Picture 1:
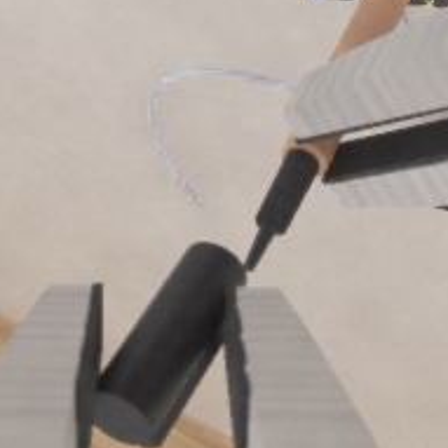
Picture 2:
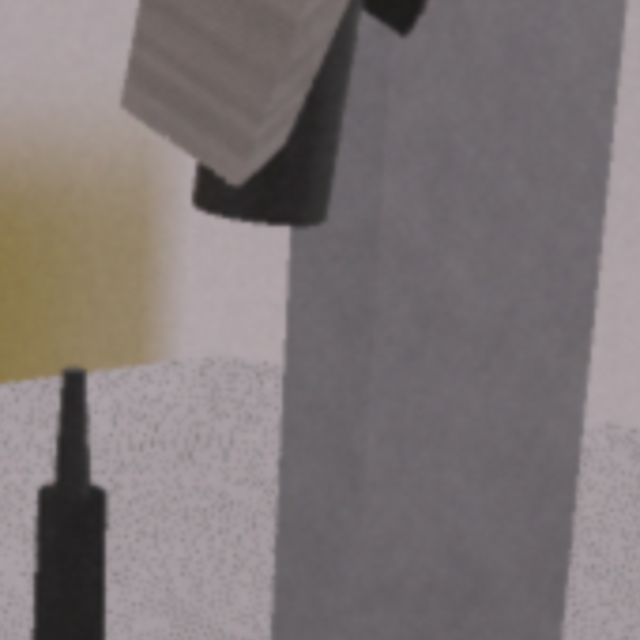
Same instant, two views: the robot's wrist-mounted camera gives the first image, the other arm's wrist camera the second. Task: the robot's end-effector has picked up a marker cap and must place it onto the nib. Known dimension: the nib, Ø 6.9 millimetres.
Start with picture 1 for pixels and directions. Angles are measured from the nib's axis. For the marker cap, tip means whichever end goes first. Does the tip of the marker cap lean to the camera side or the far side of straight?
It leans to the far side, by 4°.
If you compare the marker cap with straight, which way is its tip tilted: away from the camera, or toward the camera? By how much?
Away from the camera, 4 degrees
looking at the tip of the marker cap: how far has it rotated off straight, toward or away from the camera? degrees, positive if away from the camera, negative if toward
+4°
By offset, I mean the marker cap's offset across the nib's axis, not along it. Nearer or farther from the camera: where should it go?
farther
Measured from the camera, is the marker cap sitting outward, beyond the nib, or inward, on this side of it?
Inward
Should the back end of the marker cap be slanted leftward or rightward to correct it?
It should be slanted rightward.
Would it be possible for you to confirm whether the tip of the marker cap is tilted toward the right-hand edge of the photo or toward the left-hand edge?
It is tilted toward the right-hand edge.
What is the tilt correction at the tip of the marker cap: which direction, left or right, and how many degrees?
Left, 4°
